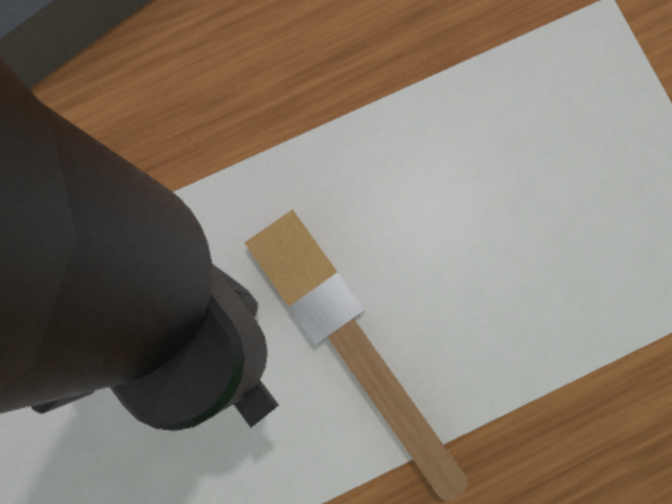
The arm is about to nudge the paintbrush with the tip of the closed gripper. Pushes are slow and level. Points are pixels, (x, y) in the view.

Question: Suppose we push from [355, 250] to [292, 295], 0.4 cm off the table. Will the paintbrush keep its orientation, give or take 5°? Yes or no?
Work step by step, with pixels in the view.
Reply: In the view, it goes mostly left.
The center of mass is at [348, 337].
The push's line passes above the center of mass.
Pushing left, above the center of mass, turns it counterclockwise.
Answer: No
